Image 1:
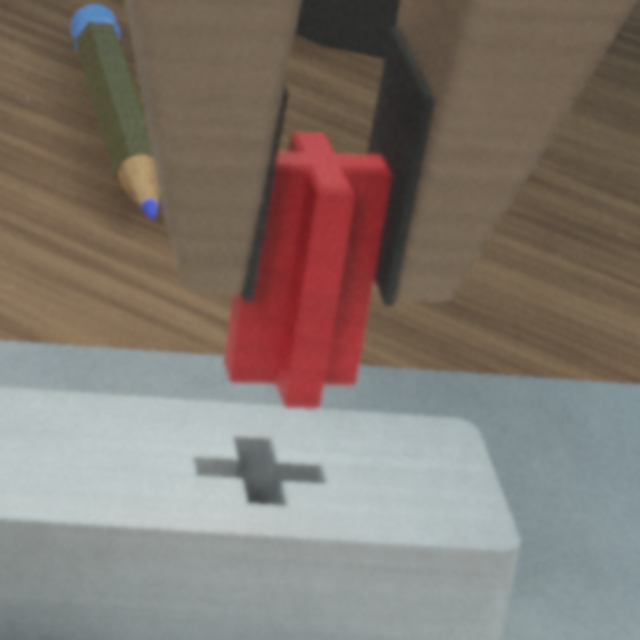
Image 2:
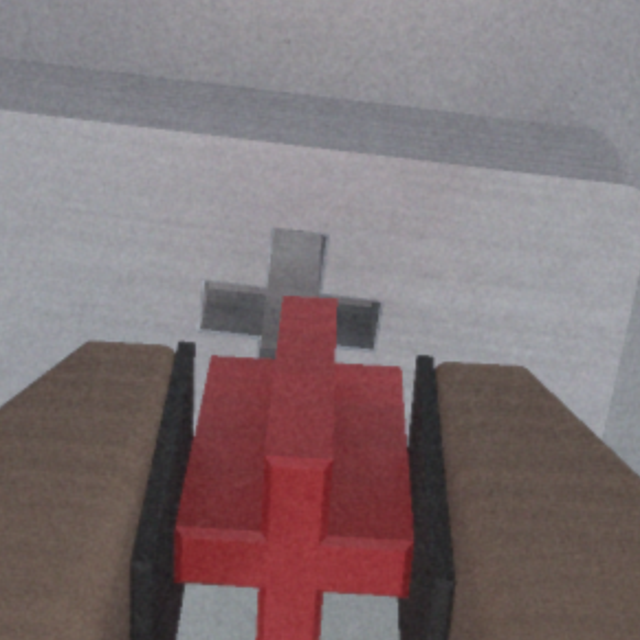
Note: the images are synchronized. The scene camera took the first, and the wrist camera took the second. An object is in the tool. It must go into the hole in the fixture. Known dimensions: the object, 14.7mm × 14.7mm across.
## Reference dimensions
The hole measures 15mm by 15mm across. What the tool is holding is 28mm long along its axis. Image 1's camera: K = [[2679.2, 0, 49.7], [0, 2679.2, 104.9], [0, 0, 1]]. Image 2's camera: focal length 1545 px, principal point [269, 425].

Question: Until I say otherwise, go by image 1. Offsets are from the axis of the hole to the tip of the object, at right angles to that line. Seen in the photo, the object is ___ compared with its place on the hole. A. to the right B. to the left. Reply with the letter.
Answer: A
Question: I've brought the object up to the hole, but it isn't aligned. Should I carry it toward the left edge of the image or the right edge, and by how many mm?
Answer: The left edge, 1.6 mm
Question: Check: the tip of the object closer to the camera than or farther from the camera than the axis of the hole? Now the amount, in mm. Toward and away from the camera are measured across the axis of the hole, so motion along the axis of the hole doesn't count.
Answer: Closer, 0.1 mm
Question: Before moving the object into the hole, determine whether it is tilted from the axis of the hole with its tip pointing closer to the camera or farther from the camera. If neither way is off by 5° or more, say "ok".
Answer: ok
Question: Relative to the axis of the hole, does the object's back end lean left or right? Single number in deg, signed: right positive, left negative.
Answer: -0.4
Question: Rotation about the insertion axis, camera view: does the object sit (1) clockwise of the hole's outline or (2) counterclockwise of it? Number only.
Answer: 2
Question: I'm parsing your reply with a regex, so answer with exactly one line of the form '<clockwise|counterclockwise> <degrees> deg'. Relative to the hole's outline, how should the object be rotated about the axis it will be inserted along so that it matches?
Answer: clockwise 3.8 deg
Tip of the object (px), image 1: [288, 377]
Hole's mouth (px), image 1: [259, 468]
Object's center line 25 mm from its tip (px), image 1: [319, 182]
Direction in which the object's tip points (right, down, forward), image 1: [-0.10, 0.91, 0.41]
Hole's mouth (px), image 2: [289, 316]
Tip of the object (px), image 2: [304, 382]
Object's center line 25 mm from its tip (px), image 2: [293, 543]
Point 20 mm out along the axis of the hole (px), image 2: [282, 415]
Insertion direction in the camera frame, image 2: [0.04, -0.43, 0.90]
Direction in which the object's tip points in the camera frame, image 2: [0.05, -0.44, 0.90]
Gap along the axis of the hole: 12.5 mm
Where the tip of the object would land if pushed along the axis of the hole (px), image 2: [307, 323]
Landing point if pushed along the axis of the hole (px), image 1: [273, 471]
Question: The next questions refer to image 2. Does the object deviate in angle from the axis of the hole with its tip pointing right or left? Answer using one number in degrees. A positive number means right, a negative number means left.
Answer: 0.5
